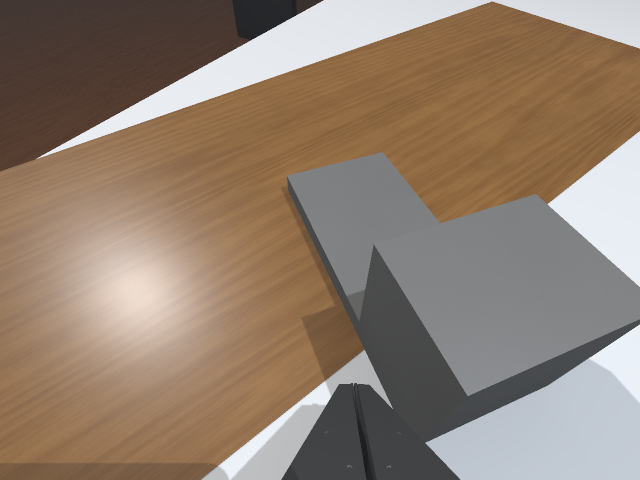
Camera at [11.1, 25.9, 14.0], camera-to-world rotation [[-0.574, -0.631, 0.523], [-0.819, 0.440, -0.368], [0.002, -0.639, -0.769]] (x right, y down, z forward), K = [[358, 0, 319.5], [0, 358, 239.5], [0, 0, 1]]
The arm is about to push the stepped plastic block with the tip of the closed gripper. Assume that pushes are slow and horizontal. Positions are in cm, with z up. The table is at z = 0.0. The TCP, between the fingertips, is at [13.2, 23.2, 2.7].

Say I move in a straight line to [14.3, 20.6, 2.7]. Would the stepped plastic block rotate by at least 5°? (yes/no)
no

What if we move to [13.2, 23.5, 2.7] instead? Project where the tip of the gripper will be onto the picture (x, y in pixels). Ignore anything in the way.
[346, 401]

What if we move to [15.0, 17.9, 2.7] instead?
[433, 273]

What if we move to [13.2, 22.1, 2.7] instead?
[381, 375]

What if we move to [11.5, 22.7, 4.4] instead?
[421, 423]

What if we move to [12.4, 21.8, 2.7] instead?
[406, 393]
